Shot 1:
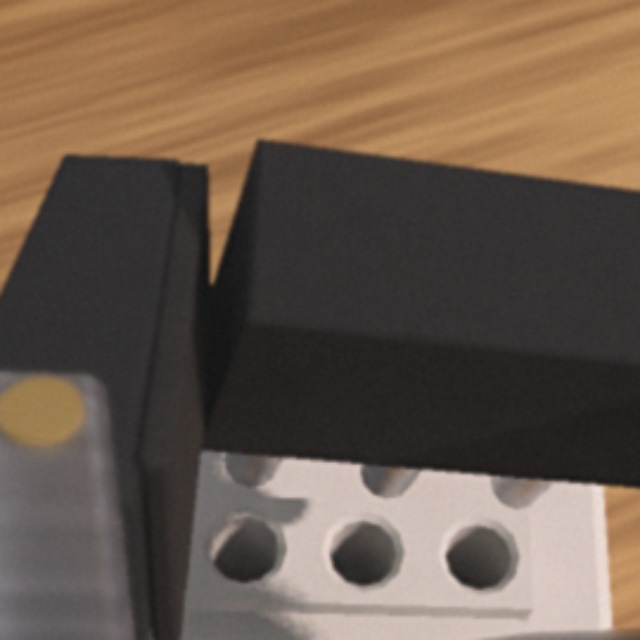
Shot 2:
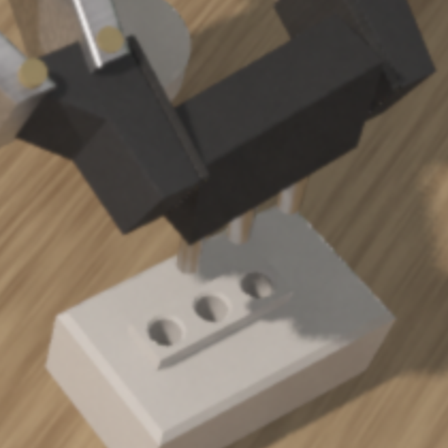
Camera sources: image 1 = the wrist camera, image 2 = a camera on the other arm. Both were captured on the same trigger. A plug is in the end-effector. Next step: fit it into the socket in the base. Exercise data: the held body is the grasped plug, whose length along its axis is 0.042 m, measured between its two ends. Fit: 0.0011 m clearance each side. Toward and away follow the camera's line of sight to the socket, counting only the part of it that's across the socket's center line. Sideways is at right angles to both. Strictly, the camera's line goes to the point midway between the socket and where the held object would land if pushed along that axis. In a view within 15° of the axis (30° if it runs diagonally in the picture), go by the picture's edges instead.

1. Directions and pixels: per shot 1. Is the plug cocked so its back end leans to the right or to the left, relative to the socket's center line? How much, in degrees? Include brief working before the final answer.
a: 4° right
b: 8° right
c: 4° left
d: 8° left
Bottom at (386, 472)
30 mm back along its center line: (485, 334)
If it were straight, that would be at (428, 326)
The difference has a component of 57.2 px to the right
At about 14.11 px/mm, that's 57.2 / 14.11 = 4.1 mm
Its back end leans asin(4.1 / 30) = 8° that way, so its bottom points to the left
Answer: b
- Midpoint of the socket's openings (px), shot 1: (363, 551)
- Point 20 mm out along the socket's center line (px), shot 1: (382, 485)
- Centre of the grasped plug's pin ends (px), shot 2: (239, 234)
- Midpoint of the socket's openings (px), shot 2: (212, 306)
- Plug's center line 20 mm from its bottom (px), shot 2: (252, 169)
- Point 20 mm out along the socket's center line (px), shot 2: (235, 246)
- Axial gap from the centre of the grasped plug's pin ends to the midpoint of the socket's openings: 23.7 mm
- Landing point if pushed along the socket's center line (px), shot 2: (212, 306)
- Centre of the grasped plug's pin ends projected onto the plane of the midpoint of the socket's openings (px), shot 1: (363, 552)
